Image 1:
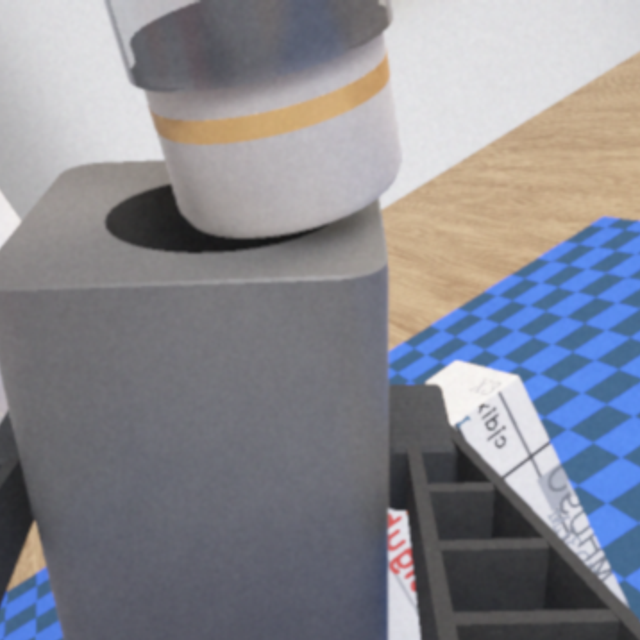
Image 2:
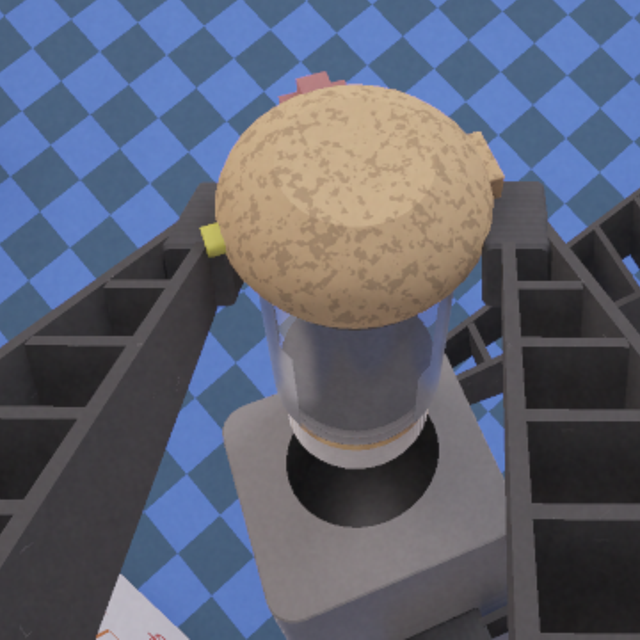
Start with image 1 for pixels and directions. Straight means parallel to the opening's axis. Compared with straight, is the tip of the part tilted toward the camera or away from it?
The tip is tilted 4° away from the camera.
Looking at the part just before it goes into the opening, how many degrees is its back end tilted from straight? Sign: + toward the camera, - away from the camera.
+4°
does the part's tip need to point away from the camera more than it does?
no
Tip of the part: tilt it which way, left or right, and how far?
9° to the left
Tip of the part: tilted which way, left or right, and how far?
9° to the right
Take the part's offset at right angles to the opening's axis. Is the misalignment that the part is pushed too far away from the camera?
No
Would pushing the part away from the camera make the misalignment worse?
No
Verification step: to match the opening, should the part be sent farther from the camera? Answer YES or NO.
YES
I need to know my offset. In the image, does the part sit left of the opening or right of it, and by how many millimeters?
Right of it, 7.6 mm
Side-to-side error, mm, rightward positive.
7.6 mm
